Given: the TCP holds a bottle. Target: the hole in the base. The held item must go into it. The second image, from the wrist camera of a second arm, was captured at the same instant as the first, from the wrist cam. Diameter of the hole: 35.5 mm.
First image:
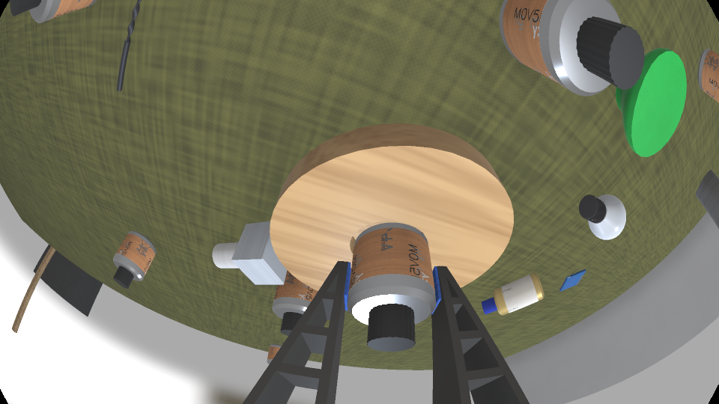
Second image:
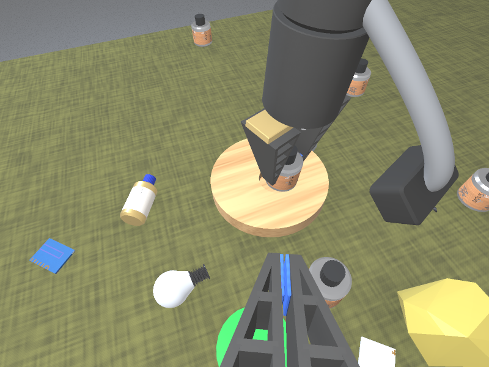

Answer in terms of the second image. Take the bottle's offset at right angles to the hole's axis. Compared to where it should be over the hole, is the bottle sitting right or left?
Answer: right

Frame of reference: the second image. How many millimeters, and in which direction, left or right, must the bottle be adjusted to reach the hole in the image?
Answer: 4.5 mm, left

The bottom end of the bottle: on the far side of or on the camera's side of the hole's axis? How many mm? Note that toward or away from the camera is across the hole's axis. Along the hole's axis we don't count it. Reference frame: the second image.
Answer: 4.2 mm to the camera's side

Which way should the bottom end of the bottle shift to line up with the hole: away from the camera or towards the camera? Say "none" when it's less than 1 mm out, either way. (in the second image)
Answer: away
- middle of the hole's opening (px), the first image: (388, 246)
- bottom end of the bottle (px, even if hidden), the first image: (391, 245)
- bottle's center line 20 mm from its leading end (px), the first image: (391, 284)
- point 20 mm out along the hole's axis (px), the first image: (389, 284)
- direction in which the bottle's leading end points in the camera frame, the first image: [0.08, -0.63, 0.77]
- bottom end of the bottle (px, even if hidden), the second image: (280, 179)
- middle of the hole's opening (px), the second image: (276, 178)
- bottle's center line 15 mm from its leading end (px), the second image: (283, 170)
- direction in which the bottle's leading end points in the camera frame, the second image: [-0.05, 0.58, 0.81]
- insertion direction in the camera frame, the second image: [0.03, 0.60, 0.80]
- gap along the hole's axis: 4.3 mm
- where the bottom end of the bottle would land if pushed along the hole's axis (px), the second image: (280, 182)
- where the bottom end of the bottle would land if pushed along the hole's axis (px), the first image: (390, 238)

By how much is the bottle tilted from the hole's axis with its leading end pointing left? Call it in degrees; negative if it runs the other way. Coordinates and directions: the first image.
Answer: -1.8

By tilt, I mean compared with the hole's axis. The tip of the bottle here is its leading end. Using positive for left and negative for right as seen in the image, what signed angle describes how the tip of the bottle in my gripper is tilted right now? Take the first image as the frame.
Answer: -1.8°

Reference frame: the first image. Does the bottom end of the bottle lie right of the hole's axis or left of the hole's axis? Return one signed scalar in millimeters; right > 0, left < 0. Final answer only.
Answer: 1.3

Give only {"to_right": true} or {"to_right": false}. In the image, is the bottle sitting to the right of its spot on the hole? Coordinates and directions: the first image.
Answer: {"to_right": true}
